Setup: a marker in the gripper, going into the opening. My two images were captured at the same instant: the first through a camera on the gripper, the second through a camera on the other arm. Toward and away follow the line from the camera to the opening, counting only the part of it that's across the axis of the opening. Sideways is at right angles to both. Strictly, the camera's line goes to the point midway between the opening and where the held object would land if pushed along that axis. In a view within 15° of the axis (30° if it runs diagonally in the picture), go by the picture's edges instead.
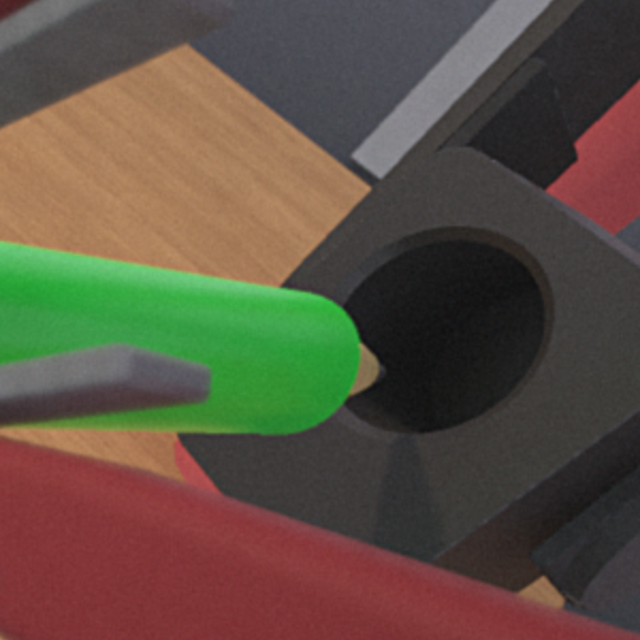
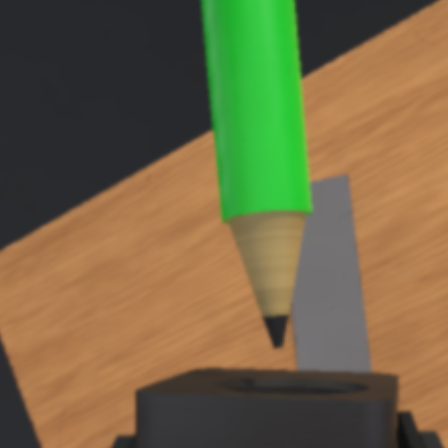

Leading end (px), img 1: (379, 372)
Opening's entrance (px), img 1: (422, 336)
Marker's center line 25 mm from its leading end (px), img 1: (255, 361)
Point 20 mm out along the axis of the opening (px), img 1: (324, 299)
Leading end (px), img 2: (278, 348)
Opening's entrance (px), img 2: (289, 385)
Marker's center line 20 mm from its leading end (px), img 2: (266, 215)
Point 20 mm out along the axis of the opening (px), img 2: (292, 247)
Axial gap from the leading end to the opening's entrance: 5 mm
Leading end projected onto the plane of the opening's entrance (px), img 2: (277, 382)
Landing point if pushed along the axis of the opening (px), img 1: (402, 380)

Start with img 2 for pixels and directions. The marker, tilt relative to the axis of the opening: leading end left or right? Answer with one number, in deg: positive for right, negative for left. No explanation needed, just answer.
6

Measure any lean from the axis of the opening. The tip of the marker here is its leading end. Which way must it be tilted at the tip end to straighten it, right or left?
left

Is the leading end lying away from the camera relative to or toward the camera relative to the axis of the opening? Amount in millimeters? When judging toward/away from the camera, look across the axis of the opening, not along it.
5 mm away

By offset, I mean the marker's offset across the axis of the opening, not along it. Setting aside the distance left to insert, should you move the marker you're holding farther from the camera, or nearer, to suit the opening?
Nearer

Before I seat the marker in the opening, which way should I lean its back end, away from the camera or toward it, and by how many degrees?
Toward the camera, by 4 degrees.

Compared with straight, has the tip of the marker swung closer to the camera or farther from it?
closer

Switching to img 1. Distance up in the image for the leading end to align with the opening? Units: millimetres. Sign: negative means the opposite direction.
5

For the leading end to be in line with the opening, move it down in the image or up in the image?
Up
